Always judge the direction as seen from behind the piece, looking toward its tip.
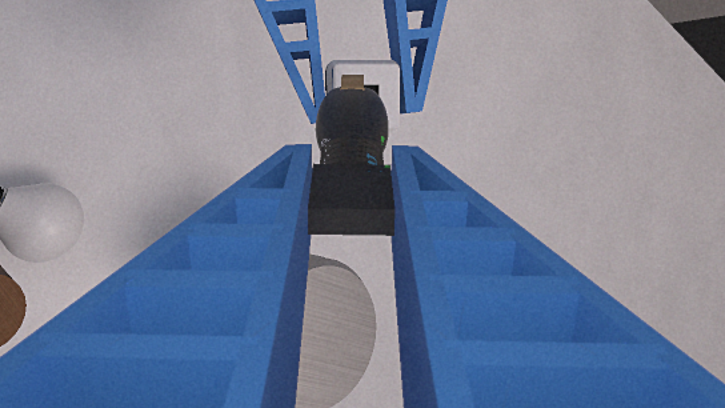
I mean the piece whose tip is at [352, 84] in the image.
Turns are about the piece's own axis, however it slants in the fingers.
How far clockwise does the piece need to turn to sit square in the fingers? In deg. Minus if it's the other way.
0.0
